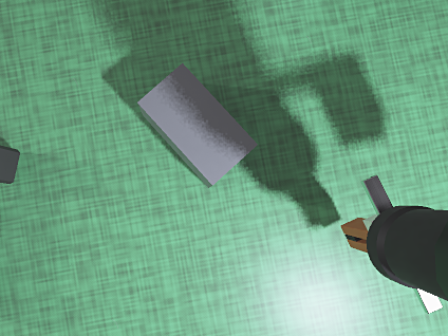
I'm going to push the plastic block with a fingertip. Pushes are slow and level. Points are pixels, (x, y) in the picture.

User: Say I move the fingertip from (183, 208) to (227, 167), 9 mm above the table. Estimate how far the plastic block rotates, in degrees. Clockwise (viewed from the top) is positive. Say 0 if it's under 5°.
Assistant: -30
